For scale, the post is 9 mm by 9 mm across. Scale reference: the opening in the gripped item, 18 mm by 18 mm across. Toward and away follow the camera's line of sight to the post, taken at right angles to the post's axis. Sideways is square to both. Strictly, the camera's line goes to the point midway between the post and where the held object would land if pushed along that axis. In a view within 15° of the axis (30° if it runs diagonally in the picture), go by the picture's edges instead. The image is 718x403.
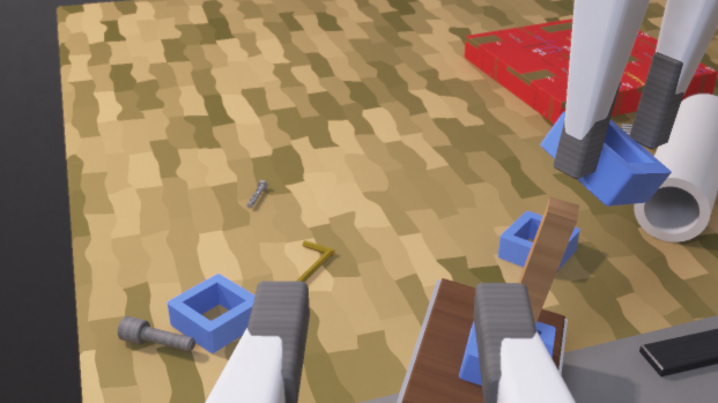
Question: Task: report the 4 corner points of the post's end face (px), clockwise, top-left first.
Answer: (550, 196), (579, 205), (577, 220), (547, 211)
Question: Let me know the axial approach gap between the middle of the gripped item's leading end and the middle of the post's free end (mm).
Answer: 13 mm
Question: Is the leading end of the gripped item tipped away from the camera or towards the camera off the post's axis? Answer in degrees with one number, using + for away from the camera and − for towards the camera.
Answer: -10
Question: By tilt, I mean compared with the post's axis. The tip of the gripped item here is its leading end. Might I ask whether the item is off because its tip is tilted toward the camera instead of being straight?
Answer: Yes
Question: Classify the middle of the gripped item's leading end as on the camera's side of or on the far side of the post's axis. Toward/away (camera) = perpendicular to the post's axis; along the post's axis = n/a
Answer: Far side
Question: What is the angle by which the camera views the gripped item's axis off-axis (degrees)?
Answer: 73°
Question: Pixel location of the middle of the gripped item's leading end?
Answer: (594, 174)
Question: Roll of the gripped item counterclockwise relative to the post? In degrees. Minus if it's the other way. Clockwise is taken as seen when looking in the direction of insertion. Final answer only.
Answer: -34
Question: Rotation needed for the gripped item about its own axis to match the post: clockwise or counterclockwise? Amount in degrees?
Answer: Counterclockwise, 34°
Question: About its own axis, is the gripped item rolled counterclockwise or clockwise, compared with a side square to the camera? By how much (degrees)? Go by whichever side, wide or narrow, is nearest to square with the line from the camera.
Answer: Clockwise, 21°
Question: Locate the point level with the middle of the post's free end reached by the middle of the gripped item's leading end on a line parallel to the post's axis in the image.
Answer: (579, 210)
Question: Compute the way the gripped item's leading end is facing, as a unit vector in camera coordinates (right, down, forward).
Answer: [-0.48, 0.73, 0.48]
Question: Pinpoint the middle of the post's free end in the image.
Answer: (563, 208)
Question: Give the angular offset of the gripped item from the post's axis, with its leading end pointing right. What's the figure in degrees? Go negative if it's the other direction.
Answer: -15
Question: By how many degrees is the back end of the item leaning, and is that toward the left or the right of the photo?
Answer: 15°, toward the right.
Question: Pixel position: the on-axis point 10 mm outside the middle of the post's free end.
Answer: (574, 180)
